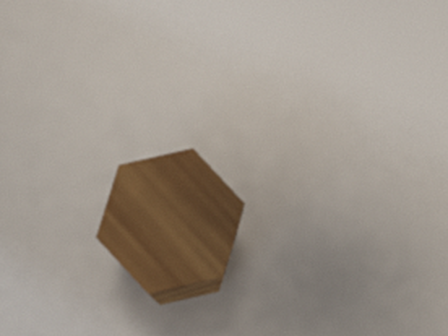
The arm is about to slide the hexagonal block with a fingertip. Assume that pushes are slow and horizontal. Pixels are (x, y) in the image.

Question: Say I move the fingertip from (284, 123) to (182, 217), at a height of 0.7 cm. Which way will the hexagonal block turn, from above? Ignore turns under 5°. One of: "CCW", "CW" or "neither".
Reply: CCW
